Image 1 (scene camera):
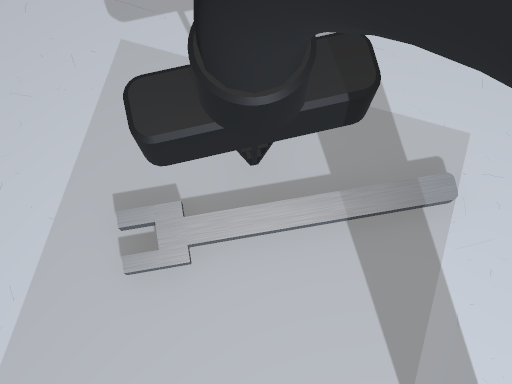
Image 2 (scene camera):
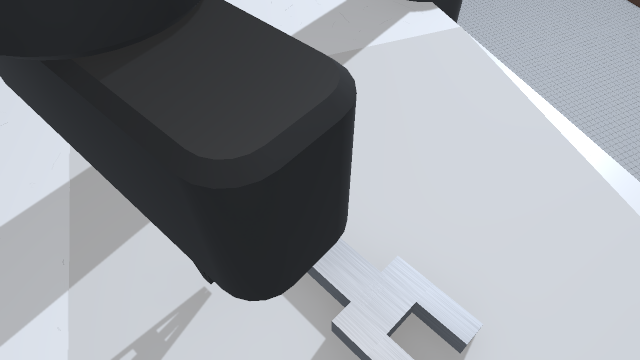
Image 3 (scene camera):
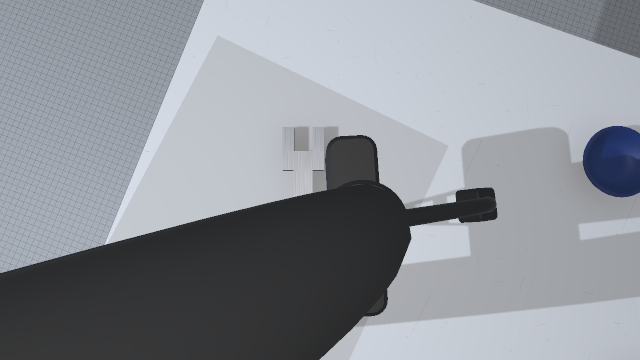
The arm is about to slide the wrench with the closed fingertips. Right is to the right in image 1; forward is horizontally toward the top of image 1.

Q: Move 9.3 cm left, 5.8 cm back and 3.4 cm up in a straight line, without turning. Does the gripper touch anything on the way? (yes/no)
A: no
